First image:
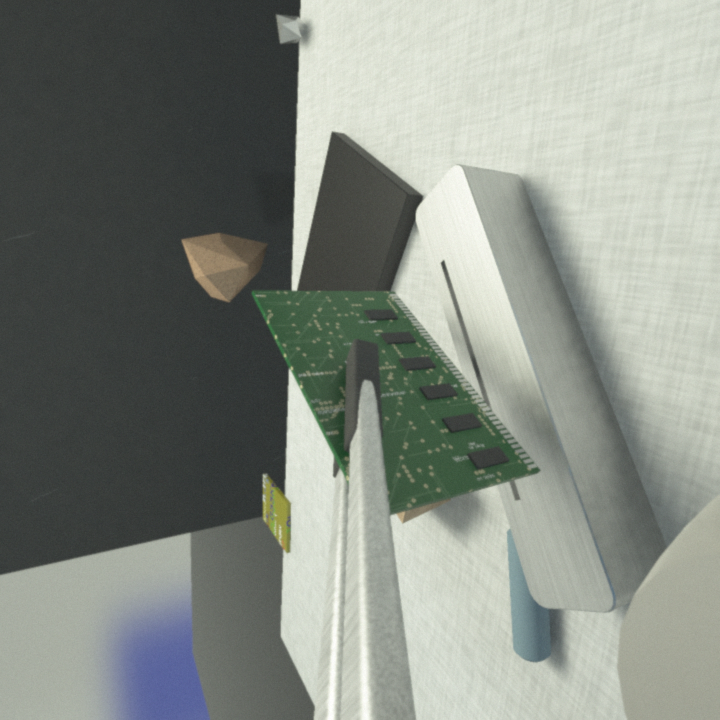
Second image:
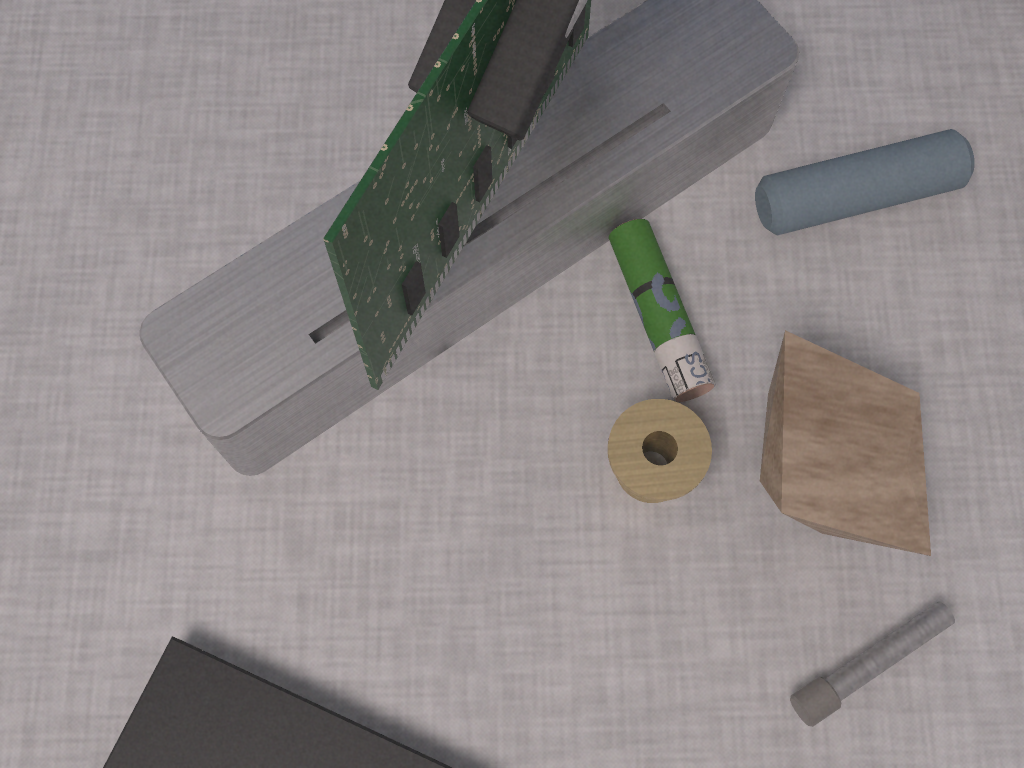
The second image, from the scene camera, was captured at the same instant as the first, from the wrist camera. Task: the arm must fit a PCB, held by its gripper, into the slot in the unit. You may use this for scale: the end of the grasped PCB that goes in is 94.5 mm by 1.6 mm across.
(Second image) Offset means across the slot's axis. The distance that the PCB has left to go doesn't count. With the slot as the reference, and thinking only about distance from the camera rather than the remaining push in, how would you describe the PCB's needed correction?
Further from the camera

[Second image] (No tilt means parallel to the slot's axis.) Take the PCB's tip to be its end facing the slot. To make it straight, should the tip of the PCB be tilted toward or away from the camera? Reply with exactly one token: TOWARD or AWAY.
AWAY

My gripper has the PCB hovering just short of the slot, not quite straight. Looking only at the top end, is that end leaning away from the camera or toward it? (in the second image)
Away from the camera.

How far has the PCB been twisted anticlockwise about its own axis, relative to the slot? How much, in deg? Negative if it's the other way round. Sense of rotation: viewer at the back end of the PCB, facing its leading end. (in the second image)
27

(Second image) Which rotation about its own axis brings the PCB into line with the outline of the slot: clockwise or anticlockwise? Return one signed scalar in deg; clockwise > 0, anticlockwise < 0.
27
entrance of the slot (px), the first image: (477, 371)
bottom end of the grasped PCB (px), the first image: (455, 367)
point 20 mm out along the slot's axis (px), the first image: (434, 375)
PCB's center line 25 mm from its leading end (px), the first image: (400, 373)
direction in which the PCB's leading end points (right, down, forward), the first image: [0.85, -0.07, 0.52]
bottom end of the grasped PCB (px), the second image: (485, 202)
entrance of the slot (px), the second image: (495, 219)
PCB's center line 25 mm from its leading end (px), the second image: (482, 137)
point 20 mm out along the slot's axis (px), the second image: (494, 175)
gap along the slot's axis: 10.1 mm
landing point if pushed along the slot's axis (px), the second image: (486, 223)
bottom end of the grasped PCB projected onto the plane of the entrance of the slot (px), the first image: (476, 366)
